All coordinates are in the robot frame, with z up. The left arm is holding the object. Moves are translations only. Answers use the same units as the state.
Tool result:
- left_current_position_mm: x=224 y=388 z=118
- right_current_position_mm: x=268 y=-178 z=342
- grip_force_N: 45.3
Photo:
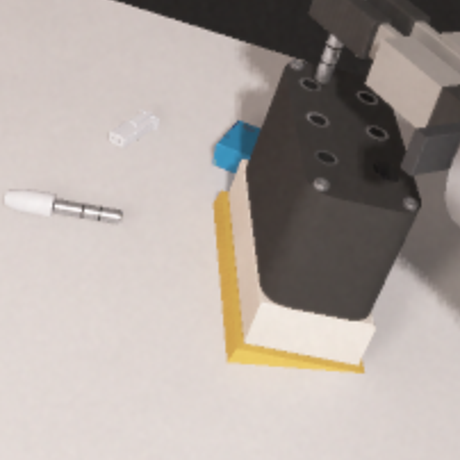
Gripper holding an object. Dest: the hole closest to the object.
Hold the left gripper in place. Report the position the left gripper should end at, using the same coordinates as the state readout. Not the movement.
x=224 y=388 z=118
